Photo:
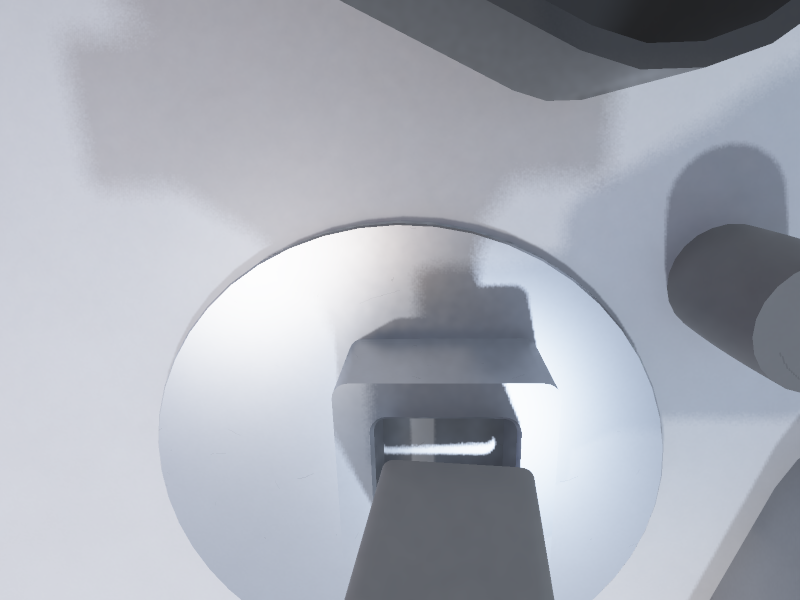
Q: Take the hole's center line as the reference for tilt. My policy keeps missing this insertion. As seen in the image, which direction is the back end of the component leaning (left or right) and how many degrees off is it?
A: Left, 5.0 degrees
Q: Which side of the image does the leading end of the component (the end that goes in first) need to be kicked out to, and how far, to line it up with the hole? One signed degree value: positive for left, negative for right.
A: 5.0°
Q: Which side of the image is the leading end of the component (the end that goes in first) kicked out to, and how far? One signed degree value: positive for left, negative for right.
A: -5.0°
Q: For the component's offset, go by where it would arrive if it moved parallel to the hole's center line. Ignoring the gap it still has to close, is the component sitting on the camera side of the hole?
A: No
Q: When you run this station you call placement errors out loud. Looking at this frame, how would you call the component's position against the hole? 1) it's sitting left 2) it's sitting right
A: 2
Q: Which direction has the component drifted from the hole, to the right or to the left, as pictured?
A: It has drifted to the right.
